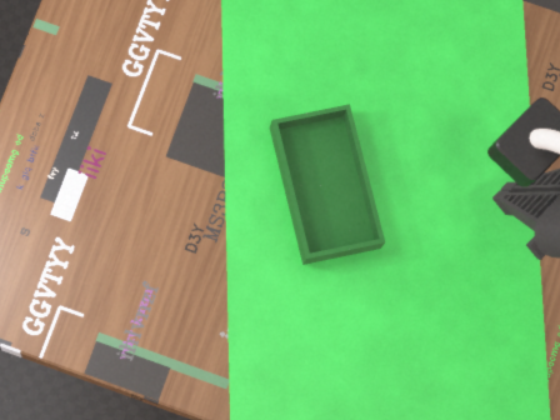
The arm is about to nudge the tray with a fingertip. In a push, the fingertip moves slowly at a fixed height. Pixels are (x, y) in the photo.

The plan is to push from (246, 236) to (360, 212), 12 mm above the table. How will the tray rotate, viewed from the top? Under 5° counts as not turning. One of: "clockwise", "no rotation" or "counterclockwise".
counterclockwise
